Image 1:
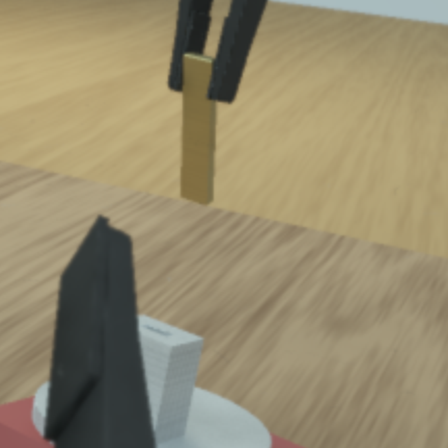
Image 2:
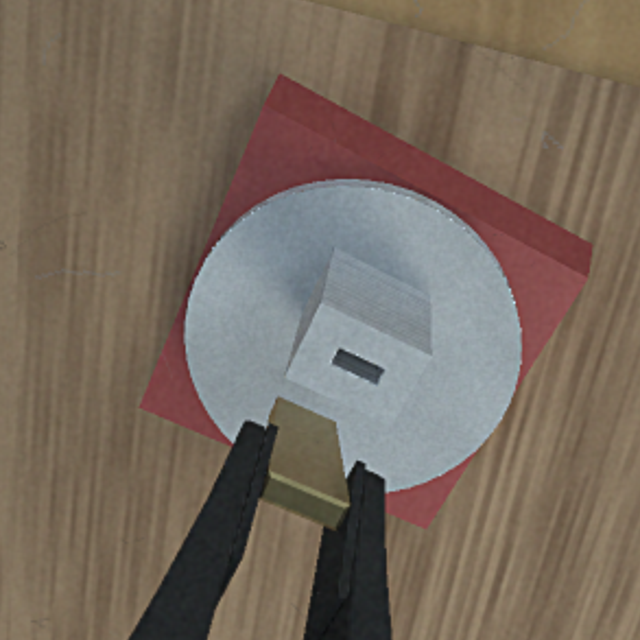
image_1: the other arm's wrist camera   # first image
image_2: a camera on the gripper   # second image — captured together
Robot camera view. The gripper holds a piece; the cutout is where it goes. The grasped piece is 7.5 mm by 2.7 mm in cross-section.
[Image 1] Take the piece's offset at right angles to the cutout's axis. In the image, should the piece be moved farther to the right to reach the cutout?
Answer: No

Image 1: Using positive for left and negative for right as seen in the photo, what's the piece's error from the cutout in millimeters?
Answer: -3 mm

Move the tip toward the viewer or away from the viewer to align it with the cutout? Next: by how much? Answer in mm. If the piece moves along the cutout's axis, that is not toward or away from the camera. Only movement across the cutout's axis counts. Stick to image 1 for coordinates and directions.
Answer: 11 mm away

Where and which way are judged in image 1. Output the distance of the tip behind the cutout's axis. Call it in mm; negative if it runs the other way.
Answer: -11

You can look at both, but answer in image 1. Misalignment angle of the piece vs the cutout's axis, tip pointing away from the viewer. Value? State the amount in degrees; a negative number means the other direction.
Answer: 16

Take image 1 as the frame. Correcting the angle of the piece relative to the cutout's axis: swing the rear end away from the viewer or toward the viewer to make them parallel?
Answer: Away

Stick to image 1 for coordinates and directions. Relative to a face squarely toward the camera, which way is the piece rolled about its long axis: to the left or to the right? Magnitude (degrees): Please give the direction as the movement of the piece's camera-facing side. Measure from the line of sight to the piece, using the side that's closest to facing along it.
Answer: Hard to tell from this view: probably between 51° left and 21° left. I'd look again from closer, or from another side.

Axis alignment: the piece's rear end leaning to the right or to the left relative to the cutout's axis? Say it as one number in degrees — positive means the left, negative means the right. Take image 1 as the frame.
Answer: 9

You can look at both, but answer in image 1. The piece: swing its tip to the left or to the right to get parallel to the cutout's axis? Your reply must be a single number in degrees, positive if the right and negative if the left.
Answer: -9
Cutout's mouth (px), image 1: (157, 330)
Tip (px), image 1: (196, 200)
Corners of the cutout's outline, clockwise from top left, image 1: (140, 325), (148, 324), (173, 334), (166, 336)
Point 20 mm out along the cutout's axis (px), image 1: (172, 252)
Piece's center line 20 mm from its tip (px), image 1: (199, 119)
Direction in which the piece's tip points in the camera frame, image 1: [-0.01, 0.90, 0.44]
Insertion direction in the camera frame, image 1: [-0.18, 0.97, 0.18]
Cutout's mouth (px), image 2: (357, 367)
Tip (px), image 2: (302, 418)
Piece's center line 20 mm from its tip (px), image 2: (303, 459)
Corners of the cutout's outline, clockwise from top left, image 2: (339, 348), (384, 369), (375, 385), (330, 364)
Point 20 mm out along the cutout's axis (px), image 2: (349, 429)
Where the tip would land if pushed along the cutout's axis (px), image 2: (327, 305)
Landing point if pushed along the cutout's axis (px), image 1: (168, 345)

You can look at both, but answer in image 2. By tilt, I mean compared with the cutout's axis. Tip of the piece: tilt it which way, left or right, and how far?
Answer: 4° to the right

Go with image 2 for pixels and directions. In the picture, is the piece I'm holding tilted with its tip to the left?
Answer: Yes
